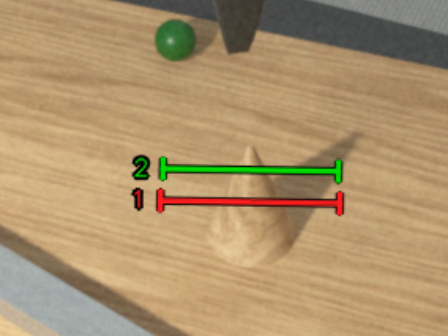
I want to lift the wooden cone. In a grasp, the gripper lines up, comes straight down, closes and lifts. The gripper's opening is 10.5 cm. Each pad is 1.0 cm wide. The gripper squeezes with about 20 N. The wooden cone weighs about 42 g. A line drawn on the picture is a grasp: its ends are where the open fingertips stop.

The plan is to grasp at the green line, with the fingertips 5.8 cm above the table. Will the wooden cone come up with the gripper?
Yes.
